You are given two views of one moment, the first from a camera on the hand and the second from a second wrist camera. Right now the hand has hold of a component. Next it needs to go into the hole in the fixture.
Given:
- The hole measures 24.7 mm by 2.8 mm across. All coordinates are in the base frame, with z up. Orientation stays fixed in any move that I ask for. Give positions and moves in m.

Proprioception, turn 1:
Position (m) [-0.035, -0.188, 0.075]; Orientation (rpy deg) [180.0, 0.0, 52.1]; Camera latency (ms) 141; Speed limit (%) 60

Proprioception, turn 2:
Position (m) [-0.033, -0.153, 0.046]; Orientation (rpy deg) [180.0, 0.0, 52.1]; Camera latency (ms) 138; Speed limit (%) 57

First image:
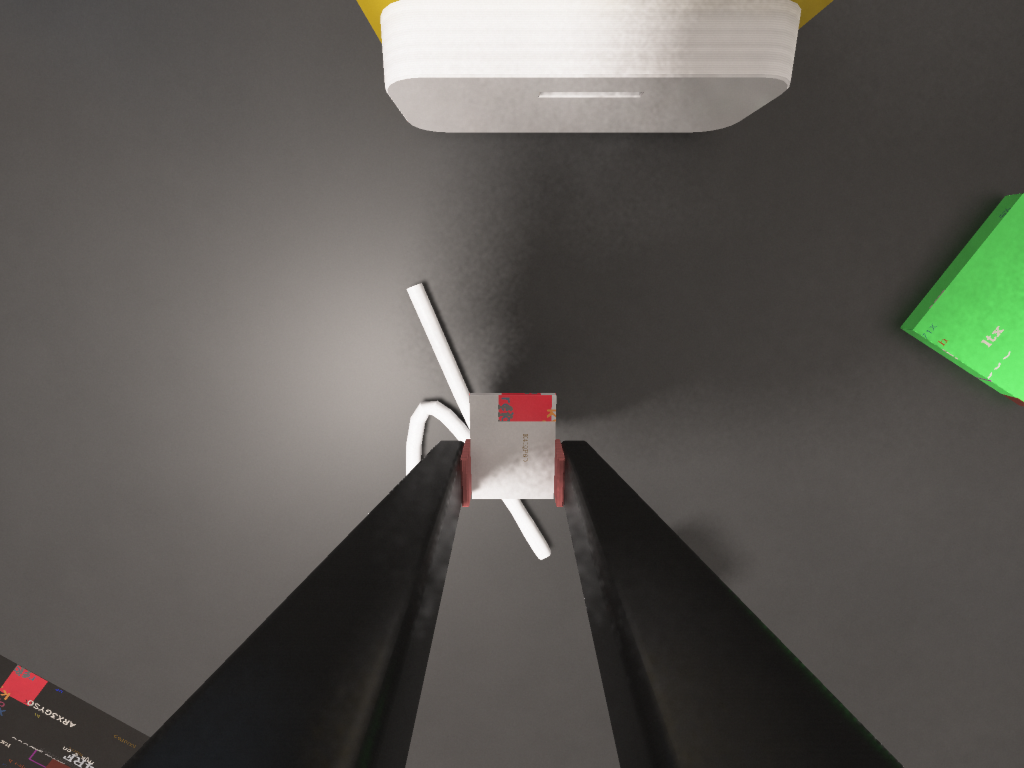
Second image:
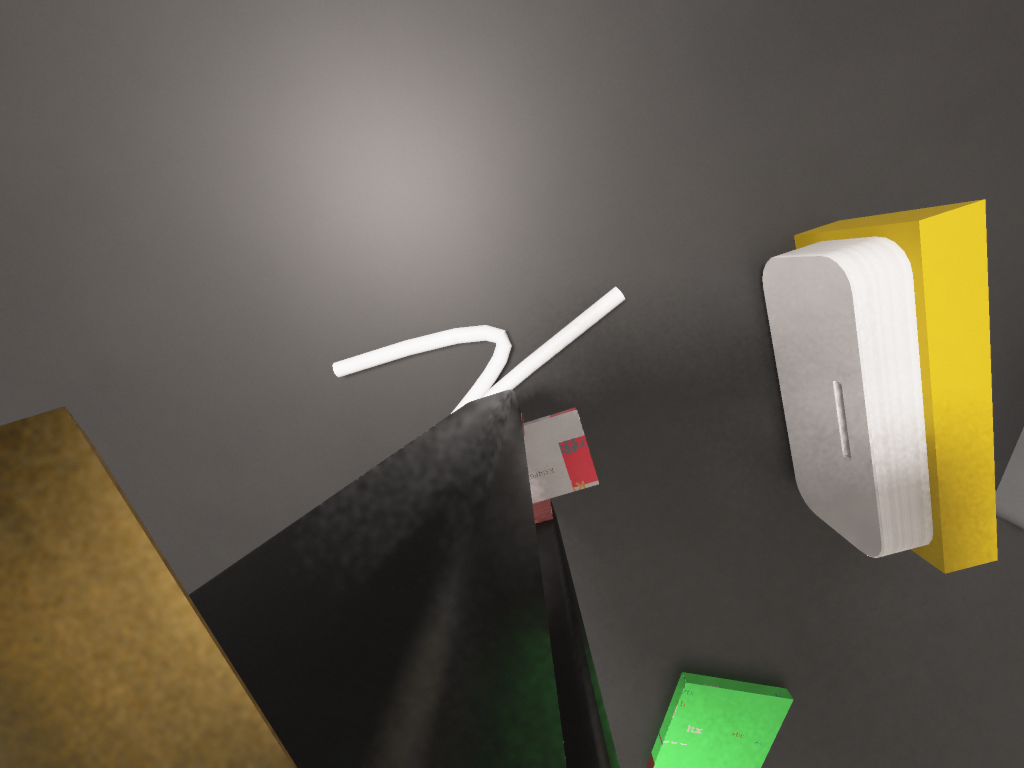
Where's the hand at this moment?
[-0.033, -0.153, 0.046]

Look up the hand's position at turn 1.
[-0.035, -0.188, 0.075]
